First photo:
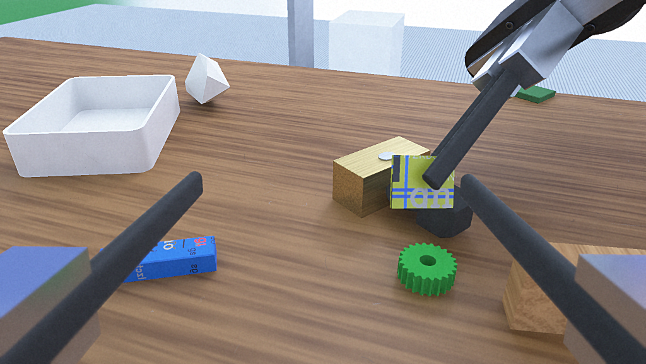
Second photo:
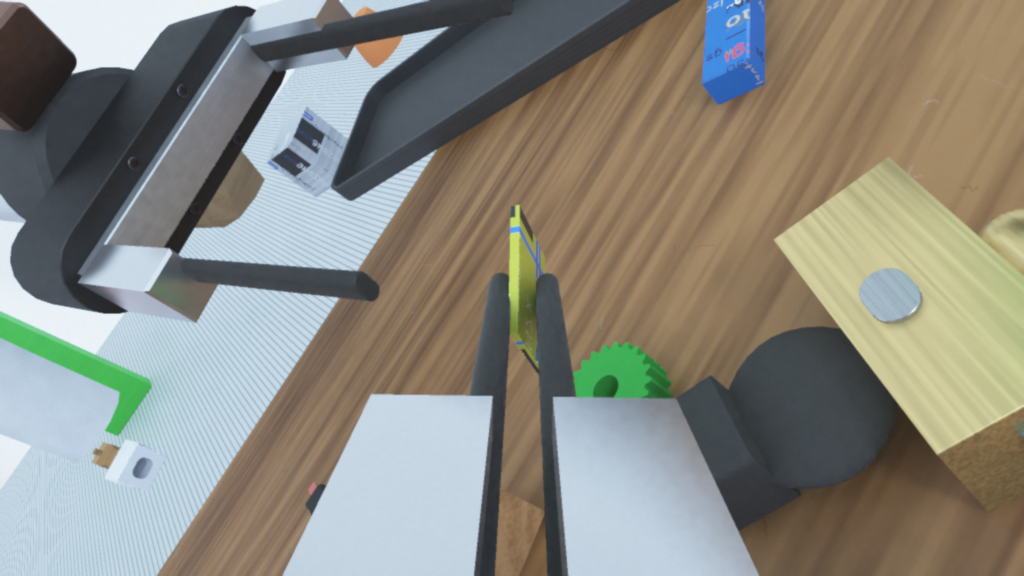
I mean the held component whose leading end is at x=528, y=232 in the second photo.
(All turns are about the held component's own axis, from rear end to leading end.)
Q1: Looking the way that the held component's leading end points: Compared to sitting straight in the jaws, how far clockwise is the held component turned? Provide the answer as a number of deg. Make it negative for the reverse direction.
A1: -16

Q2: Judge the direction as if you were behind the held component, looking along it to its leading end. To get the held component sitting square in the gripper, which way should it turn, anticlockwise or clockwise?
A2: clockwise

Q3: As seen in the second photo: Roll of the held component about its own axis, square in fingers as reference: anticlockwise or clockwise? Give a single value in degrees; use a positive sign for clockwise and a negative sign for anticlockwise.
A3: -16
